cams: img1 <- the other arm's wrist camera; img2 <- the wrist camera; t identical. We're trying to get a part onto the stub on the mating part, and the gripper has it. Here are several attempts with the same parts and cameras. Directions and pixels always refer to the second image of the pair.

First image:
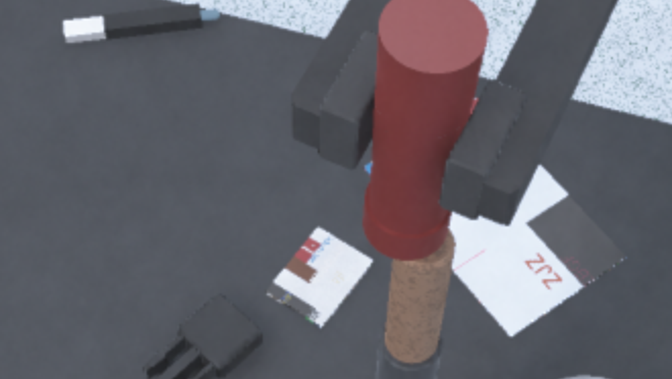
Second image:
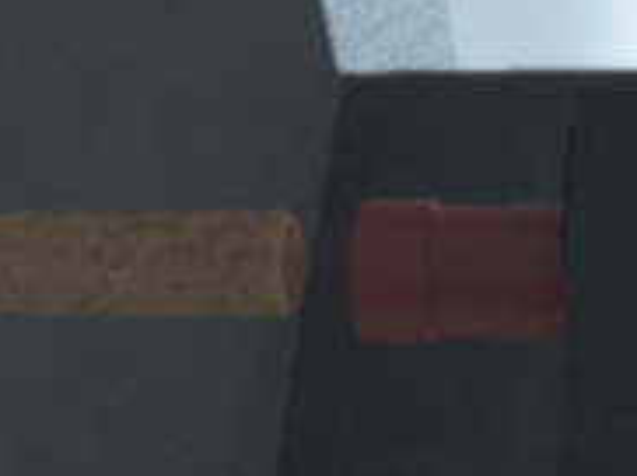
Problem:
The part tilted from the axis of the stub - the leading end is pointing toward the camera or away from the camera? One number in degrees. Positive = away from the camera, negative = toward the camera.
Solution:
1
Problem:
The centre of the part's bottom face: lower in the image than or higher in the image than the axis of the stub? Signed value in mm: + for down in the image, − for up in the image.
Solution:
1
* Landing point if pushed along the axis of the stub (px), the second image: (303, 270)
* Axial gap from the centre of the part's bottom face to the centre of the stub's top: 8 mm

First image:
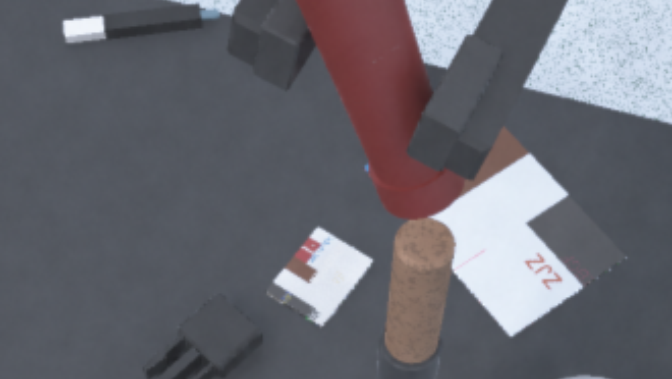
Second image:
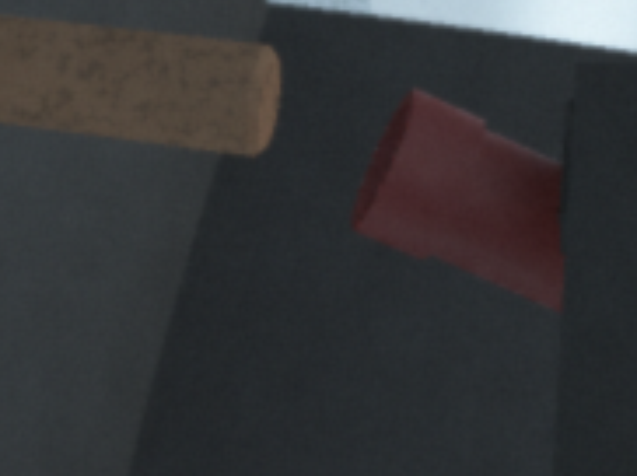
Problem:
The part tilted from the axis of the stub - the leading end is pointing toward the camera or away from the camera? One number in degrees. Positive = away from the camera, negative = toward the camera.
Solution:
-13
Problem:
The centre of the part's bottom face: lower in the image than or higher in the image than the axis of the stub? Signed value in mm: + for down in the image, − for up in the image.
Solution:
5
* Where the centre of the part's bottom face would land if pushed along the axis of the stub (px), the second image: (263, 142)
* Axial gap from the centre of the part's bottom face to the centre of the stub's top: 14 mm

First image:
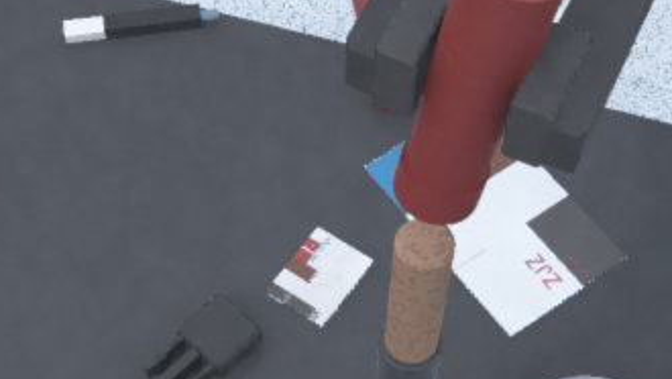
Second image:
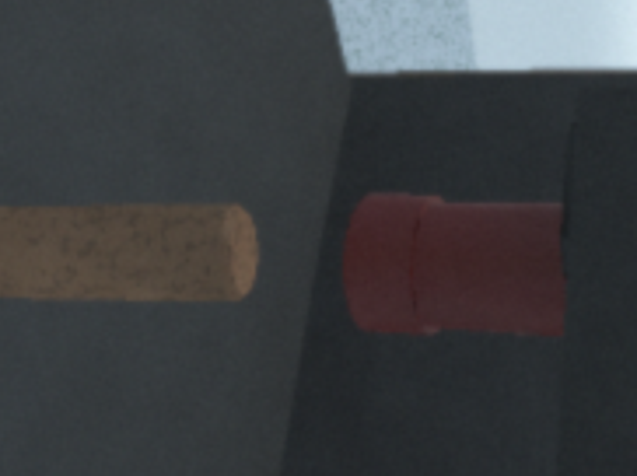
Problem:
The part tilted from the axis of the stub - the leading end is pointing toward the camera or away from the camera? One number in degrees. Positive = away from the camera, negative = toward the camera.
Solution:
9
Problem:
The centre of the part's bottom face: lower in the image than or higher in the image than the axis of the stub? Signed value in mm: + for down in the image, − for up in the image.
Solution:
1
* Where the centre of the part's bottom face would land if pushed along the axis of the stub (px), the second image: (241, 261)
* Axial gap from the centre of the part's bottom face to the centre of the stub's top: 18 mm
